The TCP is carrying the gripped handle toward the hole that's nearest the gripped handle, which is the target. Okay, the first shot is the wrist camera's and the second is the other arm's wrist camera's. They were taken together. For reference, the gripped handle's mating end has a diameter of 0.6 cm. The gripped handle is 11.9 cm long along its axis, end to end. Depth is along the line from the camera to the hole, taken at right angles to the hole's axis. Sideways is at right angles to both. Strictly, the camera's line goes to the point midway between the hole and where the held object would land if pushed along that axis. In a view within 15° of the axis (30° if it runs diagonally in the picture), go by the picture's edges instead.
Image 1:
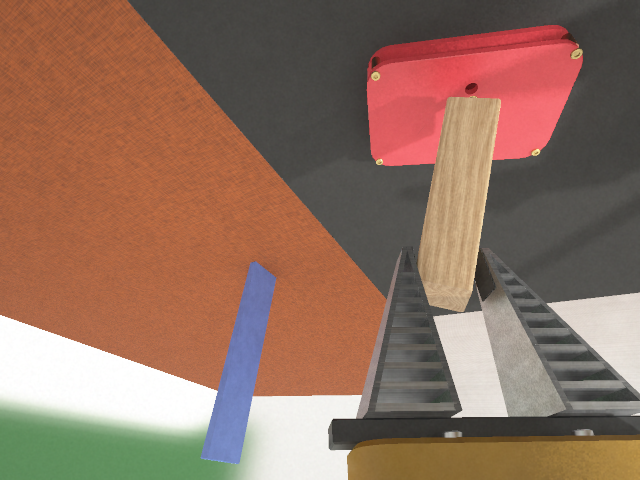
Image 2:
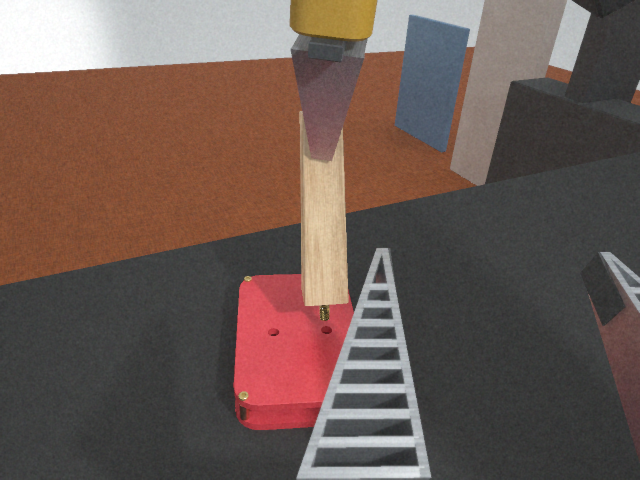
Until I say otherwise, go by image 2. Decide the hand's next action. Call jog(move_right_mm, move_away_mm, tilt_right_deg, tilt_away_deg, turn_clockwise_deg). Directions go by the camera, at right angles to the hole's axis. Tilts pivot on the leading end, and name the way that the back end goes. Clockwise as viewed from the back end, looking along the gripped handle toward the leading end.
jog(1.5, -0.1, 4, -13, 0)
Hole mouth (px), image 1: [471, 88]
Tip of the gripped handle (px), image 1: [472, 100]
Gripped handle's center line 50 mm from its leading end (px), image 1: [461, 166]
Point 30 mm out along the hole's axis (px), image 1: [480, 122]
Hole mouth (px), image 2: [326, 330]
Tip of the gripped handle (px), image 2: [324, 318]
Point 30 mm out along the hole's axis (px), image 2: [329, 290]
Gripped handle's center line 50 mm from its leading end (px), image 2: [323, 239]
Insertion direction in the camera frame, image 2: [-0.04, 0.84, 0.54]
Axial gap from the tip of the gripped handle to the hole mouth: 8.7 mm
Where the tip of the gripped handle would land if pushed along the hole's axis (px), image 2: [324, 329]
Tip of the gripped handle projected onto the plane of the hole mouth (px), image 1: [470, 91]
